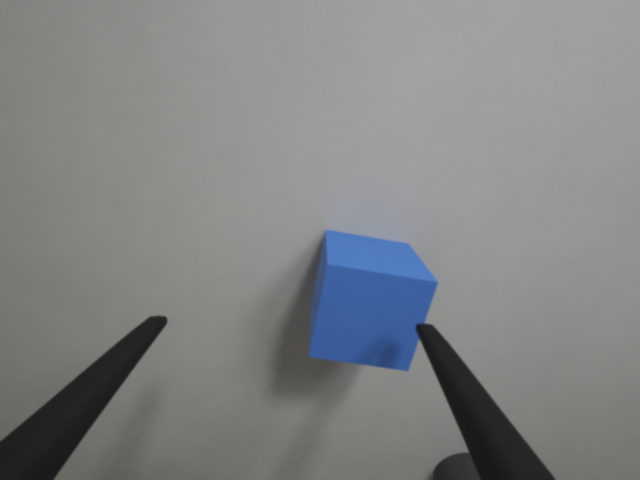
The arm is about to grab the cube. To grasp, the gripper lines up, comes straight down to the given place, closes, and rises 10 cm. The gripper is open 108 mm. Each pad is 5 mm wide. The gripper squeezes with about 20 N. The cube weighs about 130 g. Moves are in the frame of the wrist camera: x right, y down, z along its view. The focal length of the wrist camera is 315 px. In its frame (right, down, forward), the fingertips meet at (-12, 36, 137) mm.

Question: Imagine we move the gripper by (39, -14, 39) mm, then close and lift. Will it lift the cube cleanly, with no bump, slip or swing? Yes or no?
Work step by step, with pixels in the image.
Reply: Open fingertips: (270, 277) and (463, 283)
Their height above the table: 24 mm
Way in: clear.
The fingers overlap it by 28 mm from their tips.
Width at the pads: 52 mm
Once gripped, the pads press on it about 10° from head-on.
Weight: about 130 g
Center of mass: (363, 294), 8 mm horizontally from the middle of where it's gripped
The pads can hold that.
Answer: Yes

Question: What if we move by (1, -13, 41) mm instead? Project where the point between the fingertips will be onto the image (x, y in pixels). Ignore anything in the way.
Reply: (300, 280)

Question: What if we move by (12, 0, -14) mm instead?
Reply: (320, 333)

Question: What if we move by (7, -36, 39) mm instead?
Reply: (309, 239)

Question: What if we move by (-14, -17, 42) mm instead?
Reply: (274, 273)
